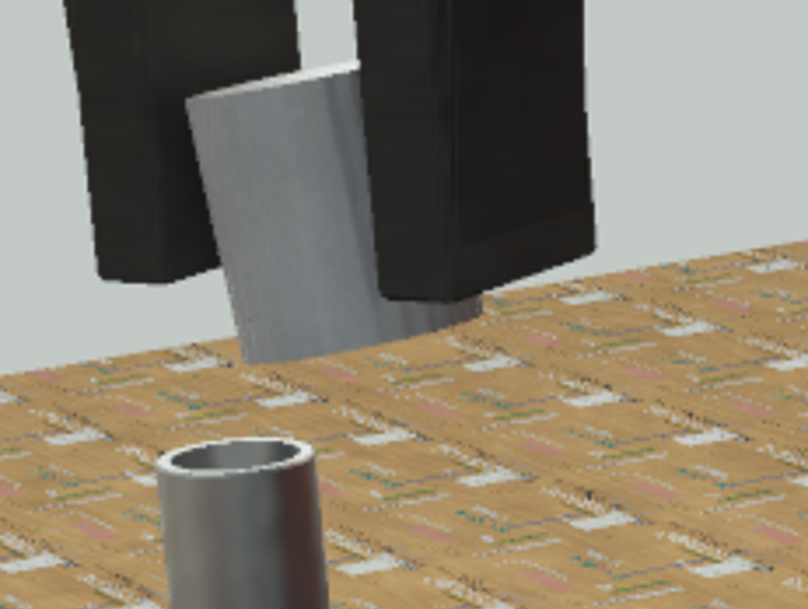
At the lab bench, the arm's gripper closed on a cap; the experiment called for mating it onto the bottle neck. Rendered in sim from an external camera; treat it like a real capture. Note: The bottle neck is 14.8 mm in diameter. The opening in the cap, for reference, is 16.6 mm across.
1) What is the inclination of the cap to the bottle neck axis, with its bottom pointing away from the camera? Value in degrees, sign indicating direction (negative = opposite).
-7
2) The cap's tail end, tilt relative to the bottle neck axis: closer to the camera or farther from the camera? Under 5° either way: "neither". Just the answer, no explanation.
Farther
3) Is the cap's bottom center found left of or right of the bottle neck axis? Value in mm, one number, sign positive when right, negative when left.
12.7
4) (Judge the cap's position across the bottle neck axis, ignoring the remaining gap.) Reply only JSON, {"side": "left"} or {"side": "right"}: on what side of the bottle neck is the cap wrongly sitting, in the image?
{"side": "right"}
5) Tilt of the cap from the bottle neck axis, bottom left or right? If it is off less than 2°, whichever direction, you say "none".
Right
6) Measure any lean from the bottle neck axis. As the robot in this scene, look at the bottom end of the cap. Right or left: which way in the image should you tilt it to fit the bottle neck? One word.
left
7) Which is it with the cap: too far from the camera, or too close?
Too close to the camera, 9.5 mm.
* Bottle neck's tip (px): (235, 455)
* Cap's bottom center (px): (364, 337)
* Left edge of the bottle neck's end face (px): (154, 462)
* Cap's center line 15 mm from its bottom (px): (328, 173)
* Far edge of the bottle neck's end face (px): (234, 438)
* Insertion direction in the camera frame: [0.06, 0.95, 0.31]
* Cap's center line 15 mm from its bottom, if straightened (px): (349, 172)
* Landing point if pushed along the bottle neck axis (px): (376, 466)
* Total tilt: 10°
